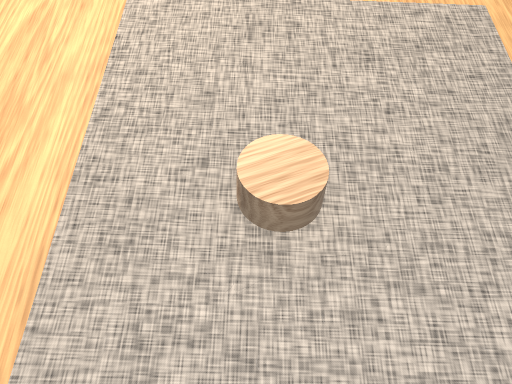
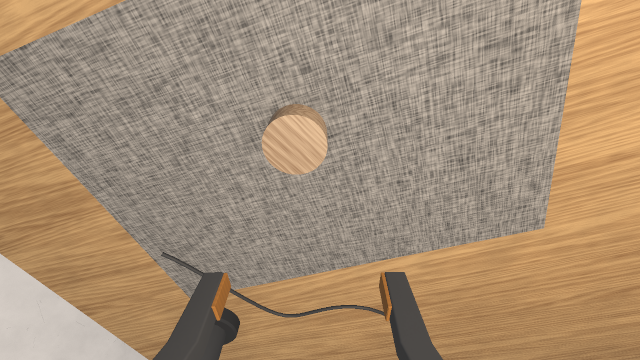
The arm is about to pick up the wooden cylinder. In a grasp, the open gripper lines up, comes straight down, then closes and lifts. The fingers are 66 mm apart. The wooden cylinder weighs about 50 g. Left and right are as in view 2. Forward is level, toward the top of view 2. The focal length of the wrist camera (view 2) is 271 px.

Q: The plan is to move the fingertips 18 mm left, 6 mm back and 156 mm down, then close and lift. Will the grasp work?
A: Yes

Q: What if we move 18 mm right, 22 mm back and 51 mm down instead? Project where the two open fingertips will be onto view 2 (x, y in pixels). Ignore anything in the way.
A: (287, 234) and (390, 234)

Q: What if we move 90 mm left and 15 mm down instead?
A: (57, 250) and (189, 250)
